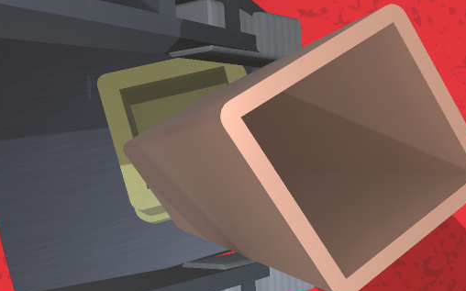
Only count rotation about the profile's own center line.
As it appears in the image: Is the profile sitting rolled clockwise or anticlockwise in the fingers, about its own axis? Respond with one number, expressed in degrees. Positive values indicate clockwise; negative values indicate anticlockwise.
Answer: -30
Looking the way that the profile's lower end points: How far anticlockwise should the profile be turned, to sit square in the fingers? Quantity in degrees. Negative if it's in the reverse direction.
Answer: -30
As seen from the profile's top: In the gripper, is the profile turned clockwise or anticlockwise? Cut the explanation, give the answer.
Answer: anticlockwise
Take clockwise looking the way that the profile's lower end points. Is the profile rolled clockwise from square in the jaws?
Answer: no
